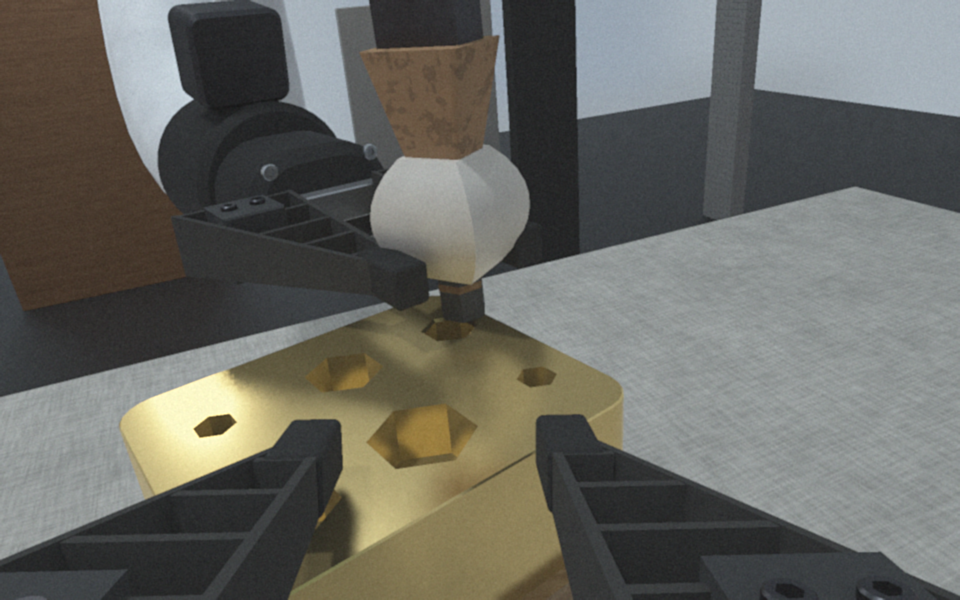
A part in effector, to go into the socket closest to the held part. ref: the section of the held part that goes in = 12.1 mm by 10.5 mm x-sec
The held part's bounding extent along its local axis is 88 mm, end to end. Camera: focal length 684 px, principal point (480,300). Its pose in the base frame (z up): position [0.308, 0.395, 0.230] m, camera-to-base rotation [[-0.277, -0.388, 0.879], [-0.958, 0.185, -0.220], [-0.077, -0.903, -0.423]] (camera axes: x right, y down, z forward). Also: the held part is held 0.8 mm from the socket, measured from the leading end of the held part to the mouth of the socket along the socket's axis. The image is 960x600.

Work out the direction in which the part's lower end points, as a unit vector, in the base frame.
[0.02, -0.03, -1.00]
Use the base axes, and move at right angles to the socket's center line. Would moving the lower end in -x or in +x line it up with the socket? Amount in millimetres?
-x, 5.3 mm
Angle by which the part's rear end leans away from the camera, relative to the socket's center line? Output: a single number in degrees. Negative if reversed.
-1
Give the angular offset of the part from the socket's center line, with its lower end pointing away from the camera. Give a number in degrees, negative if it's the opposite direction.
1
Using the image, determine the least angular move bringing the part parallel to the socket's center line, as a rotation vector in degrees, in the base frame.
[2, 1, 0]
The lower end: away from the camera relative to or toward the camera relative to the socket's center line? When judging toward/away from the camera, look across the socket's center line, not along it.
Away
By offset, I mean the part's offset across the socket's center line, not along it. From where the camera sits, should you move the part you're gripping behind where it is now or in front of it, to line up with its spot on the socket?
In front
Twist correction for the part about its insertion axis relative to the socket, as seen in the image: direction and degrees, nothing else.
clockwise 21°
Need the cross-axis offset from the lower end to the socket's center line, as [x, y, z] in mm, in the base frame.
[-5.3, 5.4, 0.0]
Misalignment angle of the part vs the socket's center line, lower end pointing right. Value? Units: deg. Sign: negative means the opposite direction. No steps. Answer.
2
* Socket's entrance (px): (449,328)
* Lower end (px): (464,312)
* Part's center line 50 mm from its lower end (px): (438,115)
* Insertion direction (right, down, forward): [0.08, 0.90, 0.42]
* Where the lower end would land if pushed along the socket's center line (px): (464,315)
